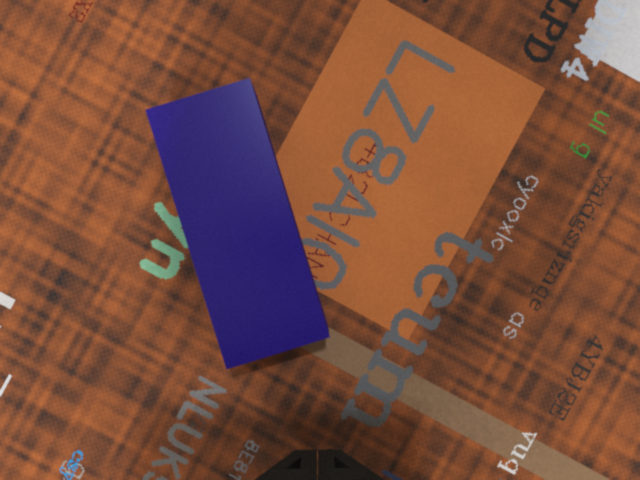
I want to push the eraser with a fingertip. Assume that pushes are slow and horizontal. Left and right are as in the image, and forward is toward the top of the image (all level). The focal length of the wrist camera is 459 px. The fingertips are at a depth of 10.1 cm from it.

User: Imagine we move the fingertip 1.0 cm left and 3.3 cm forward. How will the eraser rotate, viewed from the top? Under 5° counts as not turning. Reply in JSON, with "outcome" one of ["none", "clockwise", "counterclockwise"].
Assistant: {"outcome": "none"}

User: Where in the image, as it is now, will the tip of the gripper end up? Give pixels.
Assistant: [271, 318]

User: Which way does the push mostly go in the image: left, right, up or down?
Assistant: up

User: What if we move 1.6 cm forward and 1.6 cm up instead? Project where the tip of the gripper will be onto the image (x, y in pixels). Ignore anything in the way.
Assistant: [318, 429]

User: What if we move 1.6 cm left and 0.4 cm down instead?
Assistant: [248, 460]
